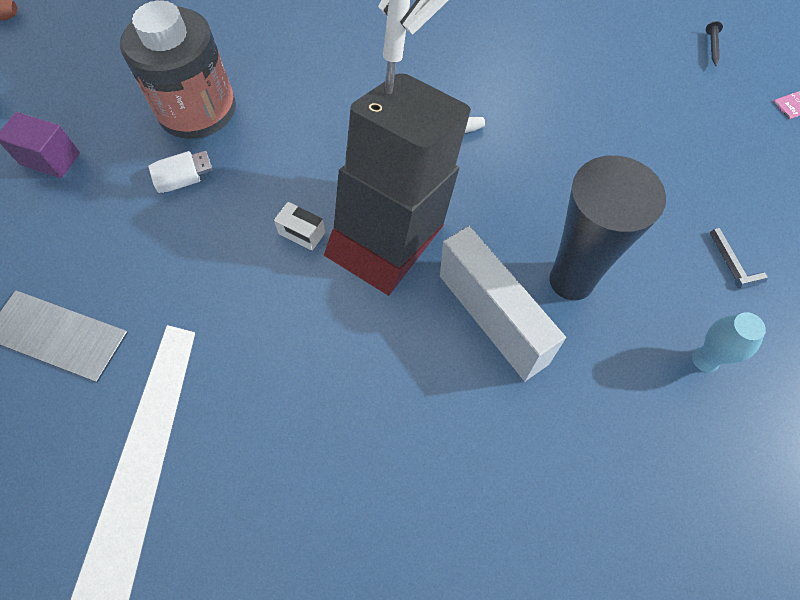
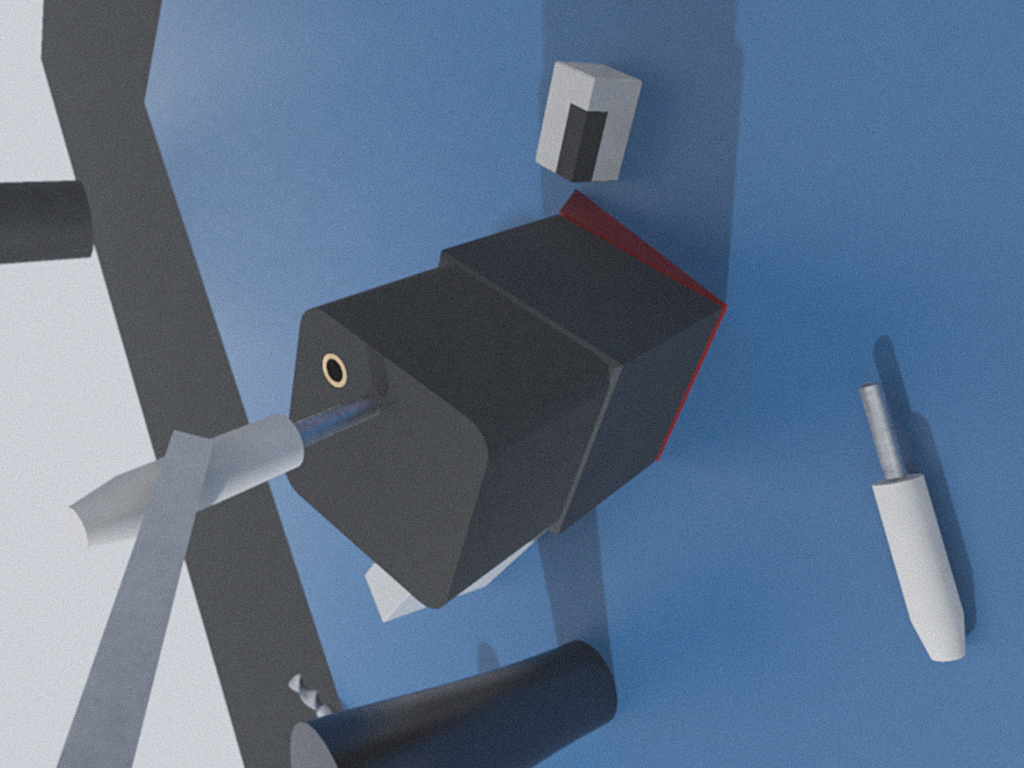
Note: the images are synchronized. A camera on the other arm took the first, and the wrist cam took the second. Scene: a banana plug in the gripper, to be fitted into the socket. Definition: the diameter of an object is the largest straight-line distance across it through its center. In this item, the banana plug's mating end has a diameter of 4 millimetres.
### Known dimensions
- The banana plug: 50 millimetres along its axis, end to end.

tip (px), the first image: [388, 92]
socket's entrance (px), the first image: [375, 107]
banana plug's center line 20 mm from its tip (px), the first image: [393, 52]
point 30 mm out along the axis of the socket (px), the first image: [383, 45]
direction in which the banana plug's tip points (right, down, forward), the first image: [-0.13, 0.61, 0.78]
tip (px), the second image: [375, 403]
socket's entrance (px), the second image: [334, 370]
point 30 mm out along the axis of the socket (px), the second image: [180, 432]
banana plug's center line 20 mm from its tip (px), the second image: [274, 445]
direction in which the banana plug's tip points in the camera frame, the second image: [0.64, -0.30, 0.71]
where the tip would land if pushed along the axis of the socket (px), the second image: [382, 399]
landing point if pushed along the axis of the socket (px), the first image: [387, 95]
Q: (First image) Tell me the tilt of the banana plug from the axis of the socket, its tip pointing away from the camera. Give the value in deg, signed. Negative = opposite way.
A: 1
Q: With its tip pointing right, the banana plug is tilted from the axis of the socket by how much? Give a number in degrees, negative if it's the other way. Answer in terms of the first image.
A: 1
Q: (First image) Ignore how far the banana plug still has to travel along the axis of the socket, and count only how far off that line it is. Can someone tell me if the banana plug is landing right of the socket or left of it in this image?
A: It's landing right of it.
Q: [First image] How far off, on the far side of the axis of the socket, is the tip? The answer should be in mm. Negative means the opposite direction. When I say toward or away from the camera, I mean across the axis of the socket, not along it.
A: 11.1
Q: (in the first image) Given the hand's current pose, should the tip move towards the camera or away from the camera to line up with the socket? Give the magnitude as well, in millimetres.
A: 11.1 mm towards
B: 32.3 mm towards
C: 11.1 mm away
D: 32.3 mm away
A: A
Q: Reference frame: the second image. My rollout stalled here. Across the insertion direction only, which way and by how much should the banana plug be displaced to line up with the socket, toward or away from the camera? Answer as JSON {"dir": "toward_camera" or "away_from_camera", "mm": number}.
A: {"dir": "away_from_camera", "mm": 9.2}
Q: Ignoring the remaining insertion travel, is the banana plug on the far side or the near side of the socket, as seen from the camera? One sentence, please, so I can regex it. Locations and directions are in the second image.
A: It is on the near side.
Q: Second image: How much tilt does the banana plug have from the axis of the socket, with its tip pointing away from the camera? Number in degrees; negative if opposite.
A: -1
